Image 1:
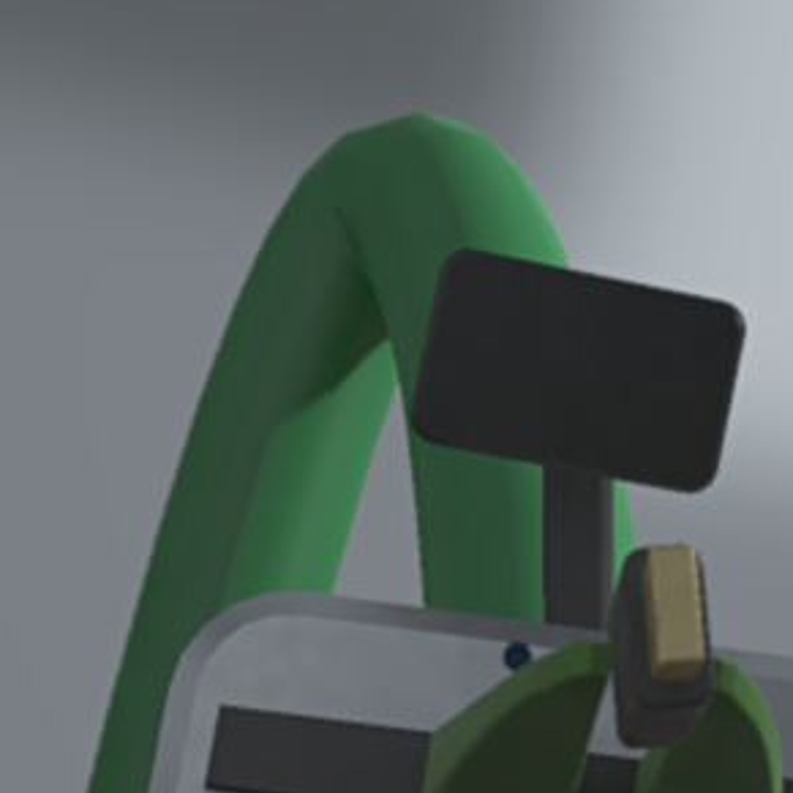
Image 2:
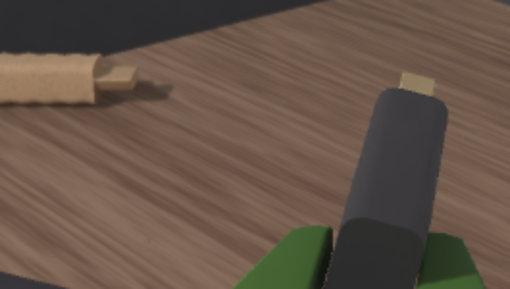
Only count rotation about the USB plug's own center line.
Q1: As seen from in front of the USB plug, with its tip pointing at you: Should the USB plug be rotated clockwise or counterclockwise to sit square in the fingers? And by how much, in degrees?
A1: Clockwise, 12°
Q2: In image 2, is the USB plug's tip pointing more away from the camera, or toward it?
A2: Away
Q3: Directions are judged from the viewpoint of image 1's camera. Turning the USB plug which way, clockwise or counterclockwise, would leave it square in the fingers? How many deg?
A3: Clockwise, 12°
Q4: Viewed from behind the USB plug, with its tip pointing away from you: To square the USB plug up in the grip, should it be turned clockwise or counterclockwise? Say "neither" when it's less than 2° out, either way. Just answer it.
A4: Counterclockwise
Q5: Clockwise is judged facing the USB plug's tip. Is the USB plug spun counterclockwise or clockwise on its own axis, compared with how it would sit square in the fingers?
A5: Counterclockwise
